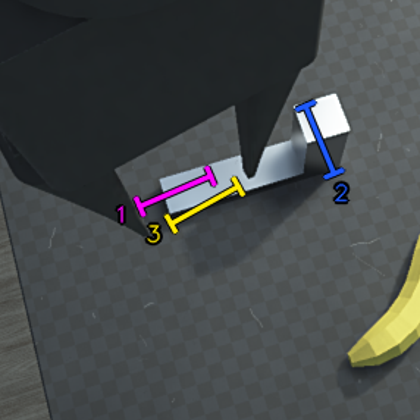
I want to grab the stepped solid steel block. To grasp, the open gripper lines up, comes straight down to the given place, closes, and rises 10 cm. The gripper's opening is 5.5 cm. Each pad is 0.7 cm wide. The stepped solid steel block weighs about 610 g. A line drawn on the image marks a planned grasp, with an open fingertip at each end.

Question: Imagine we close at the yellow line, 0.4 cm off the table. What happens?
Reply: A finger hits the stepped solid steel block on the way in.
